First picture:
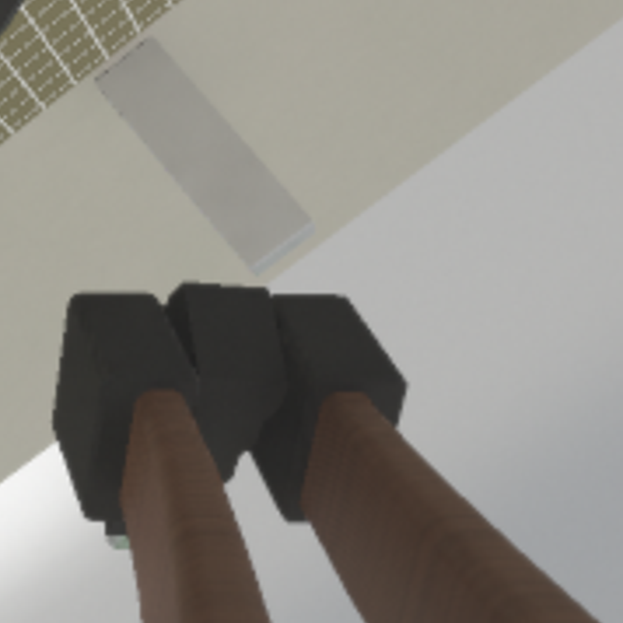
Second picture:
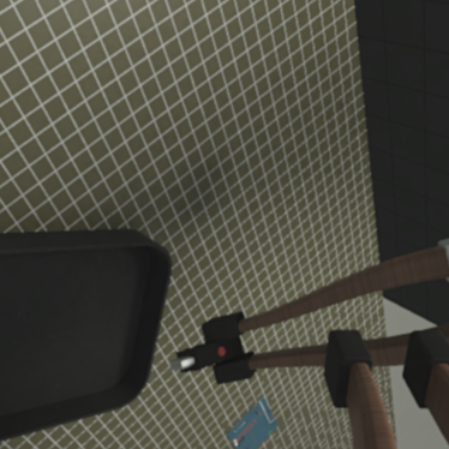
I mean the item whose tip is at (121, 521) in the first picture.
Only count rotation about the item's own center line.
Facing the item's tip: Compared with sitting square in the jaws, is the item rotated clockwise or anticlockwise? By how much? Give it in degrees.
1.8° anticlockwise
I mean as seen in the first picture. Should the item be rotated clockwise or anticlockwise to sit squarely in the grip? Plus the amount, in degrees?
1.8° anticlockwise
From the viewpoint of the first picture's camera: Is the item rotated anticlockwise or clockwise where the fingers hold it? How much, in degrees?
1.8° clockwise
